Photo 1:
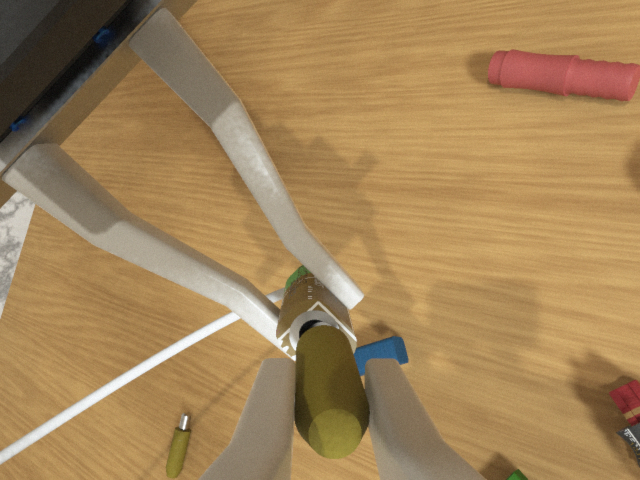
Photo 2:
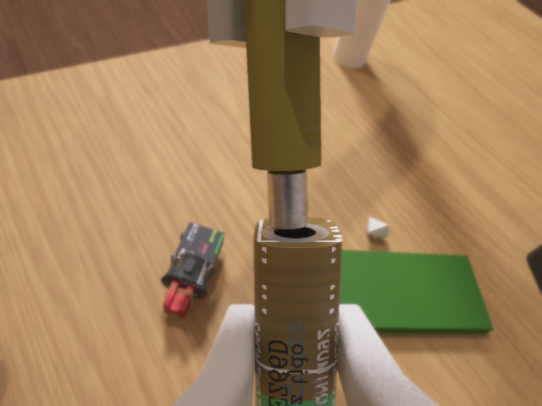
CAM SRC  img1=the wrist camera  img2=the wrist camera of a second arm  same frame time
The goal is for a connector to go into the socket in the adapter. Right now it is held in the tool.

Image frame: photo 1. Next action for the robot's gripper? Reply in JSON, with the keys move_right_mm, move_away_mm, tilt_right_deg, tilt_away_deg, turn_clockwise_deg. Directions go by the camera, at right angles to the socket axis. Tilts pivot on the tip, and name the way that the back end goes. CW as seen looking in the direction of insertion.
{"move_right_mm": -1.9, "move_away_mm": -0.2, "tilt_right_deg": -1, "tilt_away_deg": 2, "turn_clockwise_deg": 0}
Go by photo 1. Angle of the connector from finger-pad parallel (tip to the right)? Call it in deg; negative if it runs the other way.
-1
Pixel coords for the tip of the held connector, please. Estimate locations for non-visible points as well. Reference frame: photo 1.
(321, 335)
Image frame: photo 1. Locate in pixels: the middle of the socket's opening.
(314, 334)
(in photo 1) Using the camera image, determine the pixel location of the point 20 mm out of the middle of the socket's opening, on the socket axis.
(315, 362)
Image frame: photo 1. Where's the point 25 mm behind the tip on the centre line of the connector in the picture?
(325, 368)
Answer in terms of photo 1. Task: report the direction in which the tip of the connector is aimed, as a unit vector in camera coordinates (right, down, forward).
[-0.05, -0.12, 0.99]
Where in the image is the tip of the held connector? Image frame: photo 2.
(288, 229)
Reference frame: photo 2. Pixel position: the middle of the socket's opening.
(294, 232)
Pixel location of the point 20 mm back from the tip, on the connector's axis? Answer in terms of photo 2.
(285, 136)
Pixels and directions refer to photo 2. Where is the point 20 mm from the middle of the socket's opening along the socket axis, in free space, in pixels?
(295, 138)
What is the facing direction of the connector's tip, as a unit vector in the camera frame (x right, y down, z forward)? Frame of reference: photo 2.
[0.04, 0.97, 0.23]
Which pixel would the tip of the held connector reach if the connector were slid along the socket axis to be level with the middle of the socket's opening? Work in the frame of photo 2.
(288, 230)
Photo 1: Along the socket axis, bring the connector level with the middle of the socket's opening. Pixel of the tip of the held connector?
(321, 334)
